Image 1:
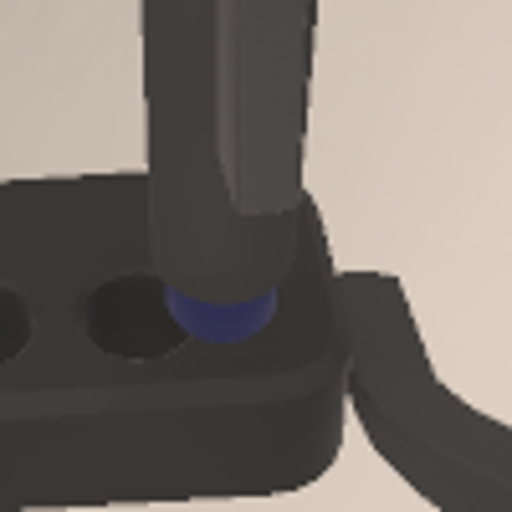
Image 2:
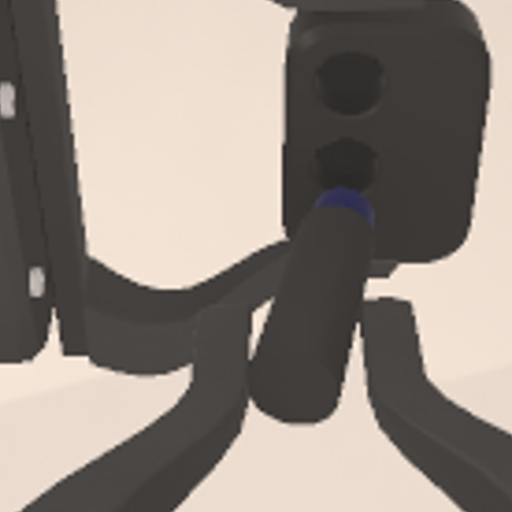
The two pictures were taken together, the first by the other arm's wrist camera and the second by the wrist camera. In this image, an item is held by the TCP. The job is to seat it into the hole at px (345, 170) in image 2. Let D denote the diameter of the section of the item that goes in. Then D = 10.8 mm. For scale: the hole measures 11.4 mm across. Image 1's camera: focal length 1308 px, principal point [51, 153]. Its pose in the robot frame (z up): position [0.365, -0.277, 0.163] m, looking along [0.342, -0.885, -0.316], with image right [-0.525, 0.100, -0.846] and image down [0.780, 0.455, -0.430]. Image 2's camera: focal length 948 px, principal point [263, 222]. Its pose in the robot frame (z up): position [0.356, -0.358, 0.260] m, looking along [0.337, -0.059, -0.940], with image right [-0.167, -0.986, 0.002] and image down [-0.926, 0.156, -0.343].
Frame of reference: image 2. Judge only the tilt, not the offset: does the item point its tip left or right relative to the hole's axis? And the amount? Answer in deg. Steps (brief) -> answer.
Tip at [343, 212]
30 mm back along its center line: [313, 315]
If it were straight, that would be at [344, 319]
The difference has a component of 31.2 px left
At about 6.65 px/mm, that's 31.2 / 6.65 = 4.7 mm
Its back end leans asin(4.7 / 30) = 9° that way, so its tip points right
Answer: right, 9 degrees

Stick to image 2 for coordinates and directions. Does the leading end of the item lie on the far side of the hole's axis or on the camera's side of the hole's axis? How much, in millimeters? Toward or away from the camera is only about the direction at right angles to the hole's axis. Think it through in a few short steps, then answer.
Image 2: tip at [343, 212], hole at [345, 170]
Image 1: tip at [220, 298], hole at [137, 311]
Let g be the gap along the axis, d the offset away from image 2's camera, and s the offset to the right in image 2
s ≈ -0.4 mm
In image 2 it looks 7.5 mm out along the axis: 0.5 g + 0.87 d = 7.5
In image 1 it looks 0.9 mm out along the axis: 0.69 g + 0.06 d + 0.72 s = 0.9
Solving: g = 1.0 mm, d = 8.0 mm
Answer: far side, 8.0 mm
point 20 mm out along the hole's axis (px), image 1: [129, 154]
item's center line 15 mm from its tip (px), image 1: [223, 201]
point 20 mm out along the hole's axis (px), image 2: [346, 234]
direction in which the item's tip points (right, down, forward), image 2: [0.22, -0.53, 0.82]
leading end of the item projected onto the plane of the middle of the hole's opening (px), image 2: [343, 209]
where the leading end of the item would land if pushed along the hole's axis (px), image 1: [220, 305]

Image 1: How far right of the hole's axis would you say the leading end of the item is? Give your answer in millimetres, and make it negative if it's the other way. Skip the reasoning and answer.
8.1

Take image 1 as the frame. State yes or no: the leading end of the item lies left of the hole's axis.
no

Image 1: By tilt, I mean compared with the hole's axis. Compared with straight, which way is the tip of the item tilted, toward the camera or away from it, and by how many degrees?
Away from the camera, 9°

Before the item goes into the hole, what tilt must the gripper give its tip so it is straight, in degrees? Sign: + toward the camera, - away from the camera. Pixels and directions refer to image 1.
+9°
